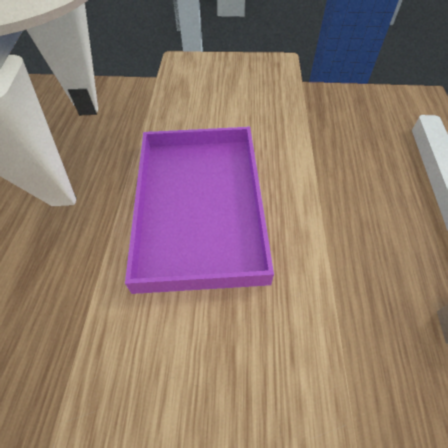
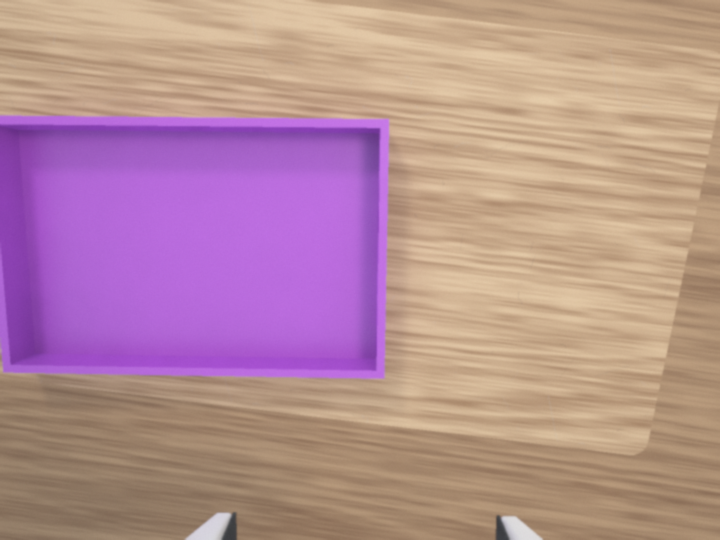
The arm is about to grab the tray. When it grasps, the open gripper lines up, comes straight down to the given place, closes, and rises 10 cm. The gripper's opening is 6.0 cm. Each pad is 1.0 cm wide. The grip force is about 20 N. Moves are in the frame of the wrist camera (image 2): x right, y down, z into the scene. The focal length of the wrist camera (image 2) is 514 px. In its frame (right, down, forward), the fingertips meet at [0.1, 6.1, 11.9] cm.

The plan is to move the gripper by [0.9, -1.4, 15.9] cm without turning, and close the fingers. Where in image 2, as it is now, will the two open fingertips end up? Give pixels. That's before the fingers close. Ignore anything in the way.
[324, 355] and [434, 356]

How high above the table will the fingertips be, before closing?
0.1 cm

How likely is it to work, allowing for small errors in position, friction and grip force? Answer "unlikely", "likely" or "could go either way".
unlikely

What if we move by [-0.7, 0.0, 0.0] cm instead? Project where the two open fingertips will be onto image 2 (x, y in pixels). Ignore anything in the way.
[209, 532] and [466, 535]

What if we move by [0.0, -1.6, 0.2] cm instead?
[238, 460] and [493, 462]

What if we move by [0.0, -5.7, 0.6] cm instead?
[243, 286] and [488, 288]

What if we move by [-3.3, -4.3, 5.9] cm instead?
[182, 321] and [354, 322]
